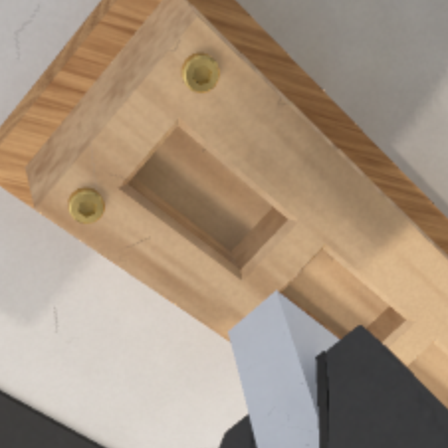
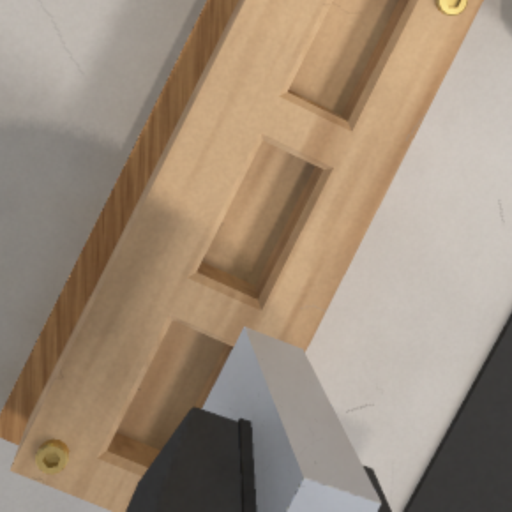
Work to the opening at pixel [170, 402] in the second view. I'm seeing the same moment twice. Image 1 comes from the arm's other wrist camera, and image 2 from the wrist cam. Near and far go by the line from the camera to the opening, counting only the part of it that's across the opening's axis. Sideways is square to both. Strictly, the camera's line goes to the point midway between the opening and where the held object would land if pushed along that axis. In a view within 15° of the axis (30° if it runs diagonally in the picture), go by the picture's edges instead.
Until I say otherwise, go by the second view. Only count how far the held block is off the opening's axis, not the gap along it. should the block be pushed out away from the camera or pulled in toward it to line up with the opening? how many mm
pushed out away from the camera, 12 mm
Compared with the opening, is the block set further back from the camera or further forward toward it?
Further forward
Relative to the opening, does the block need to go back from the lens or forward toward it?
Back from the lens, 12 mm.
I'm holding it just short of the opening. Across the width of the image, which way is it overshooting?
To the right.
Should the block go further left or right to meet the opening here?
left
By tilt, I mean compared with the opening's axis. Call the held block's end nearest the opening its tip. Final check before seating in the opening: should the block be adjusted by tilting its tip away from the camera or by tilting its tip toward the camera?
It should be adjusted by tilting its tip 3.7° away from the camera.
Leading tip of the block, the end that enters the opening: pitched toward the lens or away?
Toward the lens
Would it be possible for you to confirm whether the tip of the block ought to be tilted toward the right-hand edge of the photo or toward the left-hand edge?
It ought to be tilted toward the right-hand edge.
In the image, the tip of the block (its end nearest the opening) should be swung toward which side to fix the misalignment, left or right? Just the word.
right
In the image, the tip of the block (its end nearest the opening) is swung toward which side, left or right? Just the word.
left
